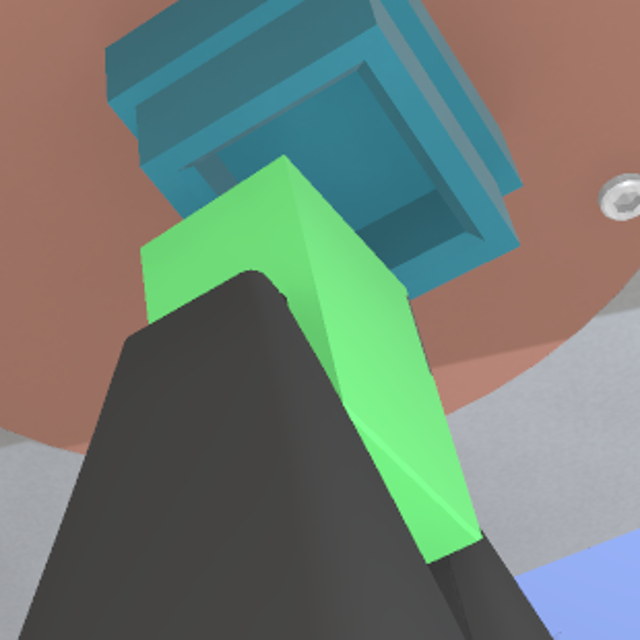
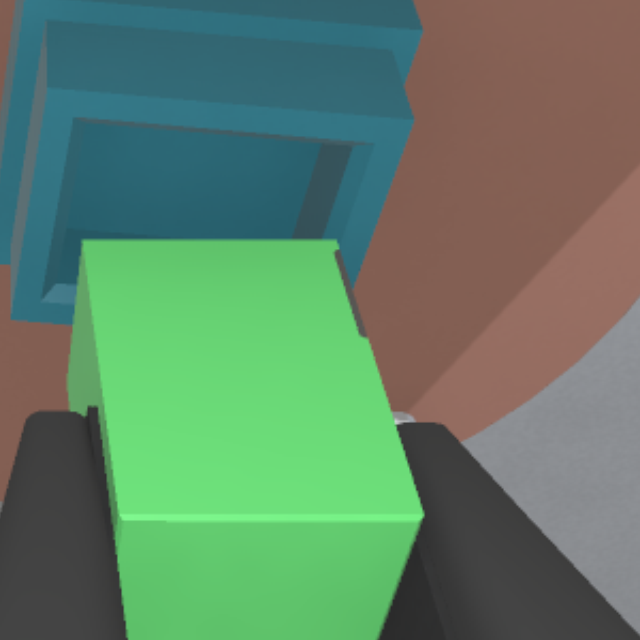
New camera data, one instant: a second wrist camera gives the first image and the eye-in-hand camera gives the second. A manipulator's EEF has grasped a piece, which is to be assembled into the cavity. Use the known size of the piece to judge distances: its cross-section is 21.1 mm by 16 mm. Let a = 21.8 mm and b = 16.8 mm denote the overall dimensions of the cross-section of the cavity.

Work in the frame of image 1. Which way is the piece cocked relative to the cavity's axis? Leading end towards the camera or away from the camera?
Towards
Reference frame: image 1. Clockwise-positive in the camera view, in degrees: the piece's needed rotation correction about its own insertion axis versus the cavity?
4°
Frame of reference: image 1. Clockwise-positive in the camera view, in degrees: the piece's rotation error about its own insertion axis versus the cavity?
-4°
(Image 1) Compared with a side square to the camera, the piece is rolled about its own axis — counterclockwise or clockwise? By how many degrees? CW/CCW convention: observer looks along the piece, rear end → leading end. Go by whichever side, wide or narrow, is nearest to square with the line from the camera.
Counterclockwise, 25°
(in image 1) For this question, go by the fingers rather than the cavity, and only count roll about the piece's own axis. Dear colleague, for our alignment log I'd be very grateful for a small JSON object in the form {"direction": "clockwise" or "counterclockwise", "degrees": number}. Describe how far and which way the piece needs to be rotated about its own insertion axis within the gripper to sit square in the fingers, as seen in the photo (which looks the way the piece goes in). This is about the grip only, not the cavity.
{"direction": "clockwise", "degrees": 2}
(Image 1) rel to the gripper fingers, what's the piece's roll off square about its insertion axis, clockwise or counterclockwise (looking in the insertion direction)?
counterclockwise
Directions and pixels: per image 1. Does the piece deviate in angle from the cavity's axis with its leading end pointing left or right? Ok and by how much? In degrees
Left, 1°
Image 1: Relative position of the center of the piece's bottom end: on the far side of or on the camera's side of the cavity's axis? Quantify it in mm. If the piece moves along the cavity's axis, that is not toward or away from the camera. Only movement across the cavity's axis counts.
Far side, 3.4 mm
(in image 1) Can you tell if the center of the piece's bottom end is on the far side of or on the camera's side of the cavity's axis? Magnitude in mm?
Far side, 3.4 mm
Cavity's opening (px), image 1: (333, 206)
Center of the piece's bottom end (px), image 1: (274, 266)
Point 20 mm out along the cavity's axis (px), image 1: (366, 347)
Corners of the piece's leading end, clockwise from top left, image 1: (139, 245), (283, 152), (405, 285), (266, 365)
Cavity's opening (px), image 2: (199, 226)
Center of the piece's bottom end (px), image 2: (195, 311)
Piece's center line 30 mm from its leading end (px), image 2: (249, 576)
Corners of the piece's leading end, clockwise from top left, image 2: (81, 237), (335, 237), (299, 380), (66, 379)
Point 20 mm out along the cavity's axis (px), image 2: (220, 387)
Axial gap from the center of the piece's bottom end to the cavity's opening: 2.5 mm
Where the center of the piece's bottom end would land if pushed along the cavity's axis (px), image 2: (193, 293)
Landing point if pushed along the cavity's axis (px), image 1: (271, 250)
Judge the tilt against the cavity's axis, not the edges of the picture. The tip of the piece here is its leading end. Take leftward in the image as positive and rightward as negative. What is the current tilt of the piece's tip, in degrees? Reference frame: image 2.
3°
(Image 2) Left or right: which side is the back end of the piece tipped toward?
Right
